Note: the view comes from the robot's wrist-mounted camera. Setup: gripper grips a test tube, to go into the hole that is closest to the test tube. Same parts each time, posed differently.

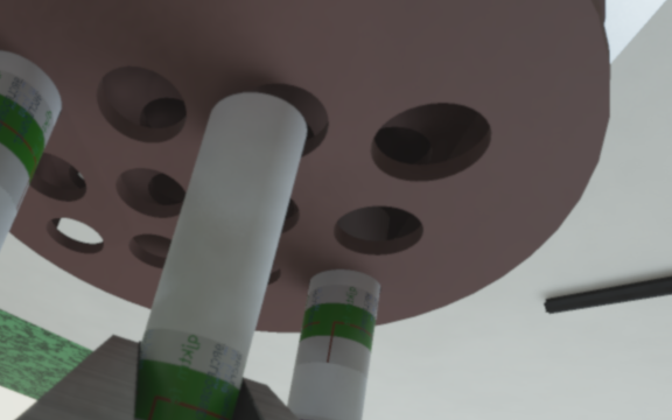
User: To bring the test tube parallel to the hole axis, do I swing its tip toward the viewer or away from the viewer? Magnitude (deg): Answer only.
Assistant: Away, 8°

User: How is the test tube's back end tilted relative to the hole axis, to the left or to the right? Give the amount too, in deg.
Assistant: Left, 1°

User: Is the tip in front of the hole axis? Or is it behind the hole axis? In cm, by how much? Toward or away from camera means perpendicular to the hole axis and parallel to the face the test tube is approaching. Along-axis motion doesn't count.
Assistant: In front, 0.1 cm

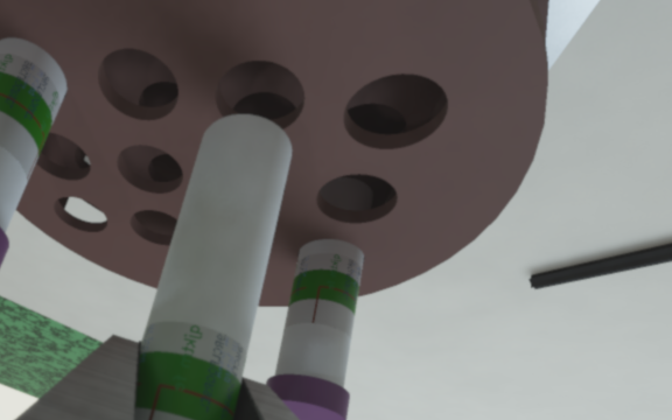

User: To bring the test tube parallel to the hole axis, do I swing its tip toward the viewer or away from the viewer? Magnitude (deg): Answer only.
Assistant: 0°

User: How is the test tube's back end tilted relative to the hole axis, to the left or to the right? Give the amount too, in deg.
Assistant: 0°

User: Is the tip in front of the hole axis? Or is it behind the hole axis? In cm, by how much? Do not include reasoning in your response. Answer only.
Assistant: 0.0 cm

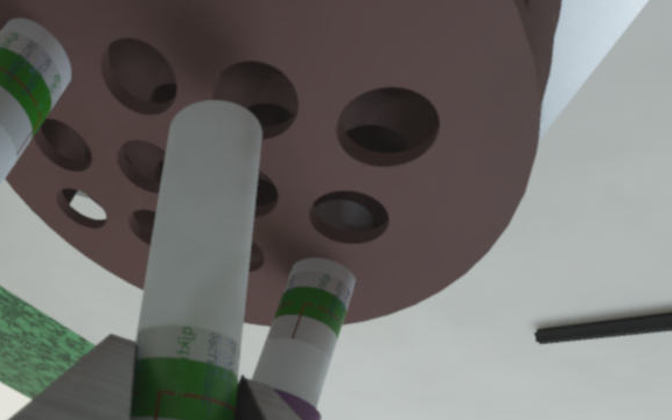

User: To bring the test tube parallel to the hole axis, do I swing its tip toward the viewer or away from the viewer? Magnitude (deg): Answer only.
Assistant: Away, 3°

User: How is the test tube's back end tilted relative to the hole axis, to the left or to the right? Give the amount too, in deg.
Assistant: Right, 16°

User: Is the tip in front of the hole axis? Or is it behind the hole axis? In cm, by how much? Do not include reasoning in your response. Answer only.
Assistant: In front, 0.2 cm

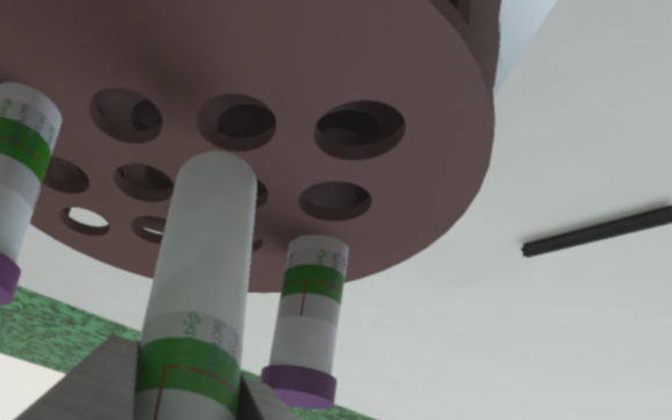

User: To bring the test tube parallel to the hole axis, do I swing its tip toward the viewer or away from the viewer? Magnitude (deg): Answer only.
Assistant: Toward, 18°

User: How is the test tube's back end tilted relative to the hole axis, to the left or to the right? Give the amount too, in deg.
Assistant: Right, 2°

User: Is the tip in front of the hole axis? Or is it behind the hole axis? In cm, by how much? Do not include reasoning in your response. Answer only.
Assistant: Behind, 0.2 cm
